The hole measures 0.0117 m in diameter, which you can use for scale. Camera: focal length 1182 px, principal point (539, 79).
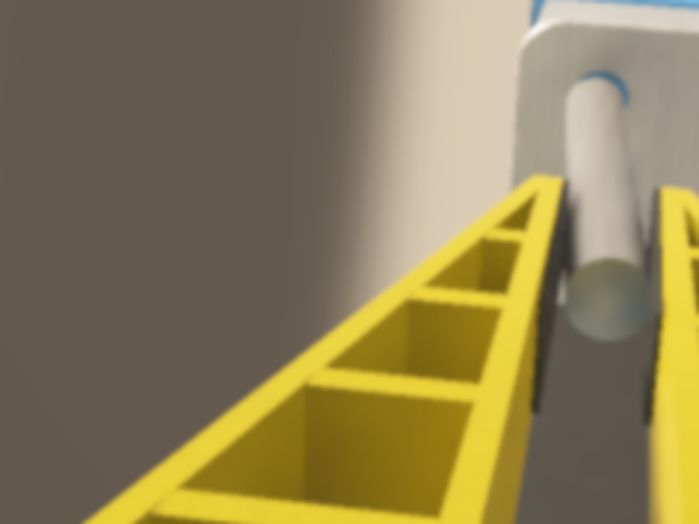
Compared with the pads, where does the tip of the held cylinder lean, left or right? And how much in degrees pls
Left, 4 degrees
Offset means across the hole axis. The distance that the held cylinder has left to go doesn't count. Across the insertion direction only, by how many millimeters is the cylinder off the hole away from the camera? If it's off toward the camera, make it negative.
-1.6 mm
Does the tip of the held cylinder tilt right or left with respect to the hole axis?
Left
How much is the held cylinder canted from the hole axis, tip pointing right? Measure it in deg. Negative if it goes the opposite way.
-3
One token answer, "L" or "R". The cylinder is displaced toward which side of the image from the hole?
L
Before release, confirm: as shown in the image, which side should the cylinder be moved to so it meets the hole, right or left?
Right
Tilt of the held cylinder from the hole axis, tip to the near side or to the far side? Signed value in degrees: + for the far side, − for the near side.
0
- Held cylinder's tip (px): (595, 106)
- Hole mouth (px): (601, 98)
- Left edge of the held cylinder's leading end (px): (566, 103)
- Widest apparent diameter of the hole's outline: 57 px
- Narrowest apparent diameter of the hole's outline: 54 px
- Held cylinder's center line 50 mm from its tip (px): (601, 195)
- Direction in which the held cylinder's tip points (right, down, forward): [0.03, -0.25, 0.97]
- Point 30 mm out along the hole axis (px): (597, 141)
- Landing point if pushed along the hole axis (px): (596, 90)
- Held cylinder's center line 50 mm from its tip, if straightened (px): (585, 193)
